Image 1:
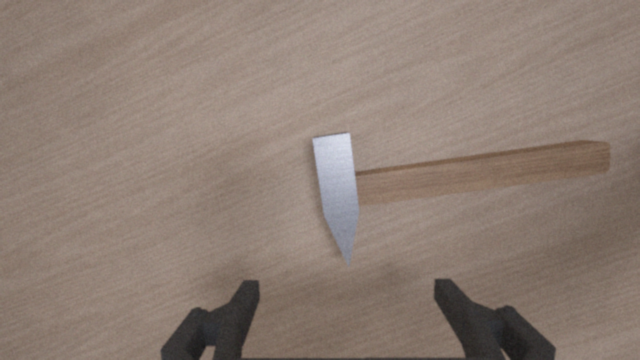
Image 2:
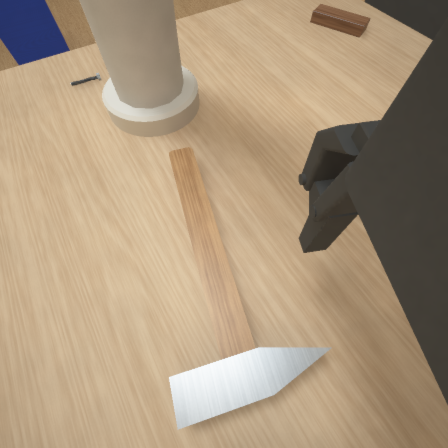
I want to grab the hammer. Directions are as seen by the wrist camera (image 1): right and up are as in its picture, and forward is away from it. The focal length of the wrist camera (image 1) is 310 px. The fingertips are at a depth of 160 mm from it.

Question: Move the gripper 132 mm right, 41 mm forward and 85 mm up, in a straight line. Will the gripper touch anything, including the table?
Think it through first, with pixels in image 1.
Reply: Path of the gripper's tip: [346, 289] to [544, 135]
Height above the table: 60 mm to 0 mm
After 120 mm, a finger hits the hammer at [589, 159].
Answer: Yes.

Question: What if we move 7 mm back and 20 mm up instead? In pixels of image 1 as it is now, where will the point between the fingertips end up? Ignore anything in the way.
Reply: [347, 253]

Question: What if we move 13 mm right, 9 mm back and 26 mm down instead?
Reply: [374, 350]

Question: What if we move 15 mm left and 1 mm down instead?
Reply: [316, 291]

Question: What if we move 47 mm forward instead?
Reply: [340, 264]

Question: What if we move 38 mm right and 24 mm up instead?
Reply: [419, 243]

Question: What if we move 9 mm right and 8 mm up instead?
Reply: [363, 273]
